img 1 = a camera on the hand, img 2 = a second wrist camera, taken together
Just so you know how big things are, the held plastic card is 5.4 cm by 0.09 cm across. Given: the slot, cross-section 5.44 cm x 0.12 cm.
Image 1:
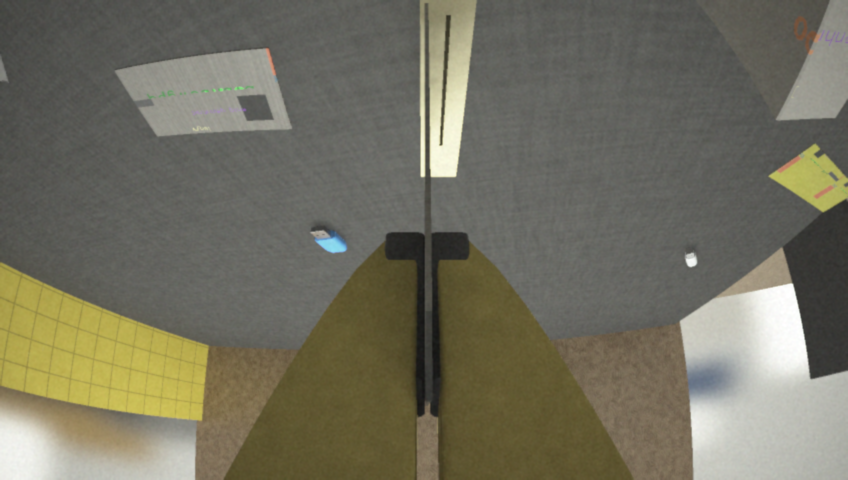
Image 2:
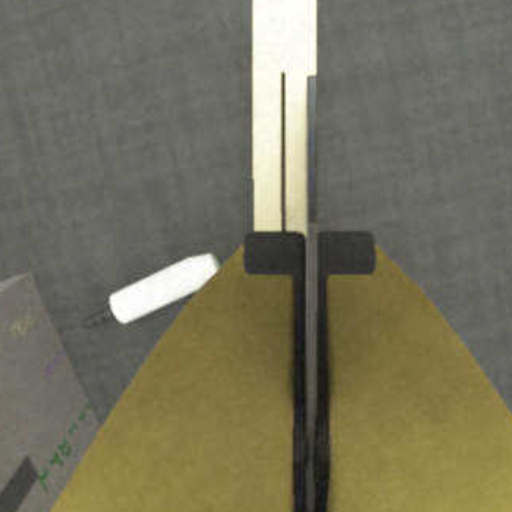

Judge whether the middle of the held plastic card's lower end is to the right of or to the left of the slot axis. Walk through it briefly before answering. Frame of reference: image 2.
Leading end at [307, 209], slot at [283, 192]
Gap along the axis ≈ 0.2 mm
Pushed straight in, it lands at [307, 209]
Its miss has a component of 24.0 px to the right
Scale that way ≈ 4.44 px/mm
Offset = 24.0 / 4.44 = 5.4 mm
So: Right
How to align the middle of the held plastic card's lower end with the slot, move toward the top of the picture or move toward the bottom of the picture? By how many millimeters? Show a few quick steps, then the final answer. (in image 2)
Leading end at [307, 209], slot at [283, 192]
Gap along the axis ≈ 0.2 mm
Pushed straight in, it lands at [307, 209]
Its miss has a component of 17.3 px toward the bottom of the picture
Scale that way ≈ 4.37 px/mm
Offset = 17.3 / 4.37 = 4.0 mm
So: Up, 4.0 mm
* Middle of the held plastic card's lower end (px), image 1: [426, 81]
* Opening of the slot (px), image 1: [444, 90]
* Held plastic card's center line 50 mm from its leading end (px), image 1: [426, 236]
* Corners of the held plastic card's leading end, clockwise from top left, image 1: [424, 7], [428, 7], [427, 136], [424, 136]
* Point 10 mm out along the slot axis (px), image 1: [445, 114]
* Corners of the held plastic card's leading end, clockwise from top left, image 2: [305, 95], [309, 95], [309, 316], [305, 316]
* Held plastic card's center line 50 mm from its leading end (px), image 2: [308, 270]
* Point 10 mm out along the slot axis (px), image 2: [281, 199]
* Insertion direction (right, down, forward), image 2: [0.00, -0.23, 0.97]
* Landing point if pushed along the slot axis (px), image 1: [426, 80]
